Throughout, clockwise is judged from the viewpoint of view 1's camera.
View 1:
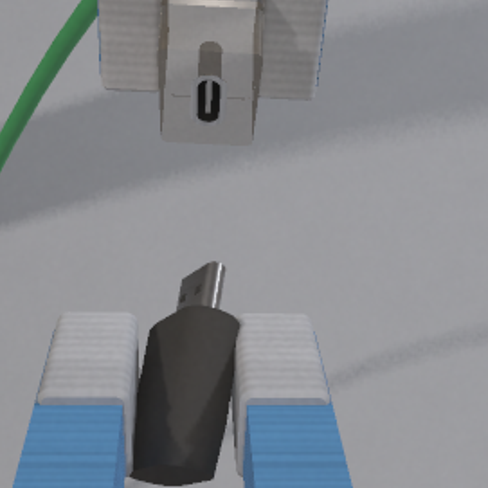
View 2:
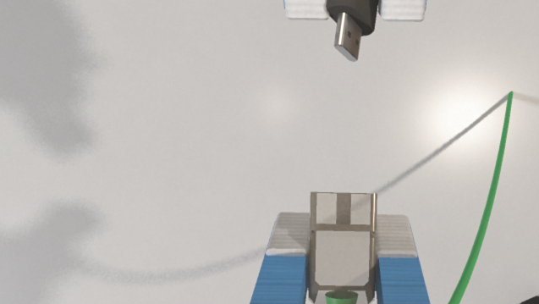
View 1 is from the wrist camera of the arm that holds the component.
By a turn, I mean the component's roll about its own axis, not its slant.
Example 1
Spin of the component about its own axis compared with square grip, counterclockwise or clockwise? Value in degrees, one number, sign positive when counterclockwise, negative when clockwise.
-29.4
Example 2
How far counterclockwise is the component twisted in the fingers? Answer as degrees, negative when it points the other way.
-29.4
